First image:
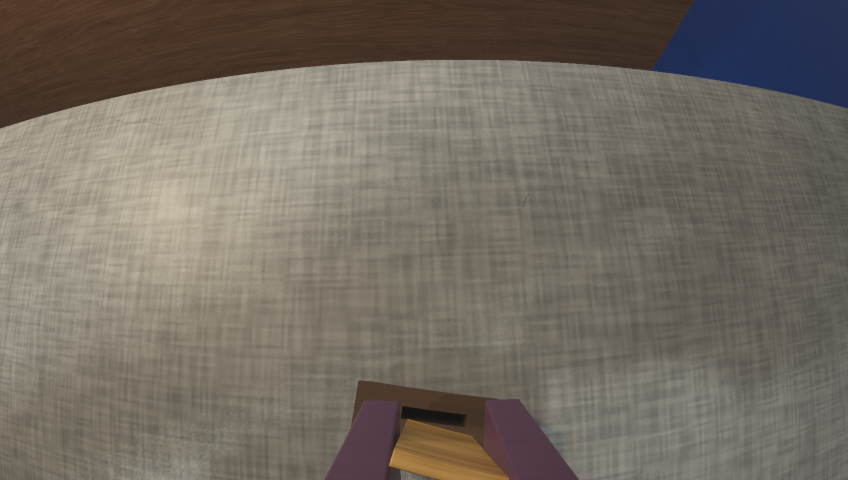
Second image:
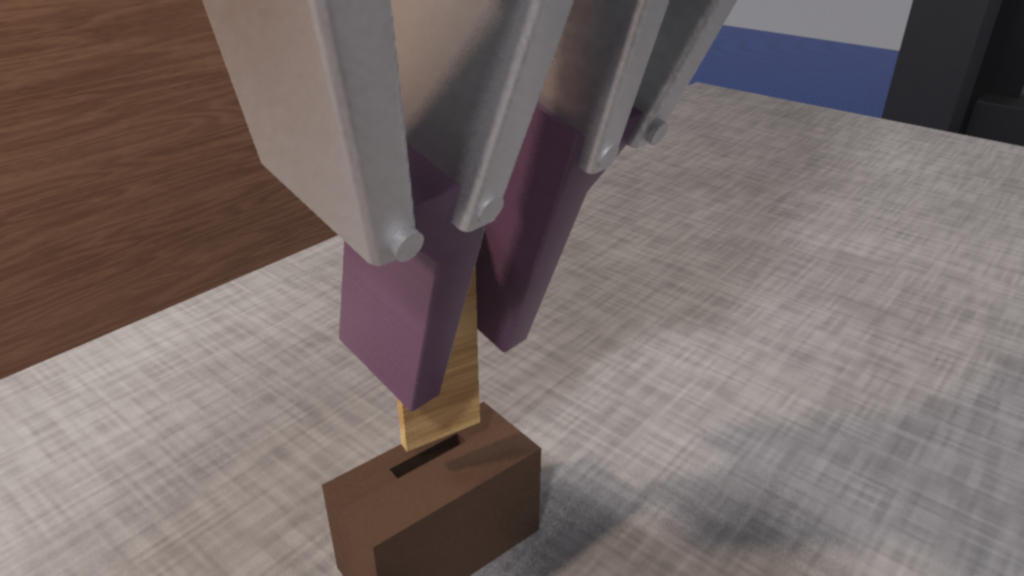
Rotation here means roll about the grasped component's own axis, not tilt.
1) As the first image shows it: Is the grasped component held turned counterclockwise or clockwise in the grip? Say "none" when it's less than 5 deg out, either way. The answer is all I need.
clockwise
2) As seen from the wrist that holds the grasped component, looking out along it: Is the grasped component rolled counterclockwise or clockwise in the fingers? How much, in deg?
clockwise, 16 deg
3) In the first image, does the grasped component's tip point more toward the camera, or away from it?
away
